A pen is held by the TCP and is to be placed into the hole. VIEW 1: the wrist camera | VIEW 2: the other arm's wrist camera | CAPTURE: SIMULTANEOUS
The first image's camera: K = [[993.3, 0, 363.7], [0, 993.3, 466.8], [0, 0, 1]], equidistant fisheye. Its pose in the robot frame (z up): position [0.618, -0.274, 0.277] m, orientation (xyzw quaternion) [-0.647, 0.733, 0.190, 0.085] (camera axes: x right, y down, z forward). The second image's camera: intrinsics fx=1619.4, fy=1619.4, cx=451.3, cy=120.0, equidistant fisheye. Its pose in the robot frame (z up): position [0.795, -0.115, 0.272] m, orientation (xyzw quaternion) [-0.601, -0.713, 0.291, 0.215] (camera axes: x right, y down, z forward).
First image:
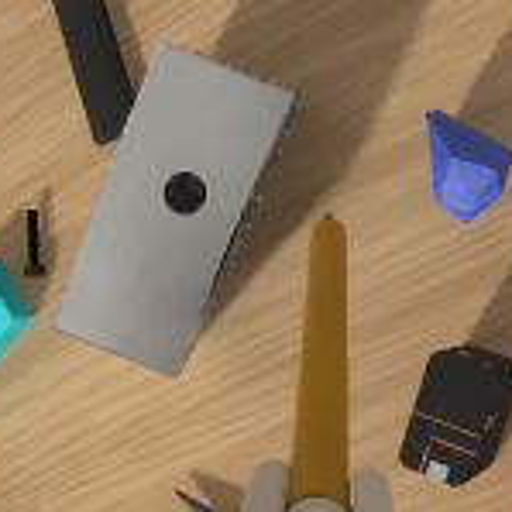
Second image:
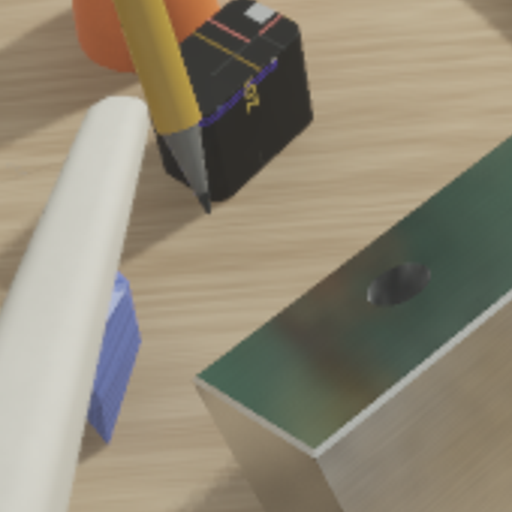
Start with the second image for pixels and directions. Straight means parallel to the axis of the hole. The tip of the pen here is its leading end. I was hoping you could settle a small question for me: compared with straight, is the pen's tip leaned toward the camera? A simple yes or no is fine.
Yes
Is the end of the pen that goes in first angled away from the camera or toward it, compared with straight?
toward
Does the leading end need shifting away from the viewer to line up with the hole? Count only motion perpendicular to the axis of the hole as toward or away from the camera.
no
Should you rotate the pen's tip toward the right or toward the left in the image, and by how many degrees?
Toward the right, 7°
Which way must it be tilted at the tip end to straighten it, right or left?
right
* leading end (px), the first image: (329, 213)
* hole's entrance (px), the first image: (185, 193)
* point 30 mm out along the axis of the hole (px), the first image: (161, 207)
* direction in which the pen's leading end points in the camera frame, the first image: [-0.02, -0.52, 0.85]
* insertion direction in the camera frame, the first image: [-0.02, -0.36, 0.93]
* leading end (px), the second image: (209, 213)
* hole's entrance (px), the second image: (398, 284)
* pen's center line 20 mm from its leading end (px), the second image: (169, 96)
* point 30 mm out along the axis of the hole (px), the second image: (323, 114)
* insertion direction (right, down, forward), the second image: [0.33, 0.83, 0.45]
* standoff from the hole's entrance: 11.0 mm
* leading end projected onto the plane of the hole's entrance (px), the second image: (236, 268)
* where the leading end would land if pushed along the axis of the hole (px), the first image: (330, 207)
